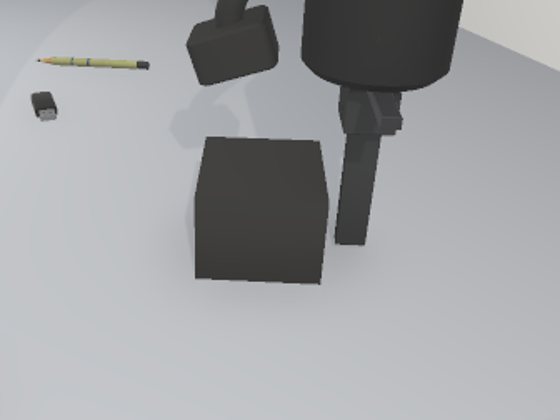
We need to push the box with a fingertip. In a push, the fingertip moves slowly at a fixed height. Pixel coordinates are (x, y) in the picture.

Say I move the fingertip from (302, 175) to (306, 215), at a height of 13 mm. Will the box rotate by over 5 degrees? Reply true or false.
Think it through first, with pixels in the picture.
In the picture, it goes mostly down.
The center of mass is at (260, 206). Projected to the push's height, it's at (259, 224).
The push's line passes right of the center of mass.
Pushing down, right of the center of mass, turns it clockwise.
Answer: true
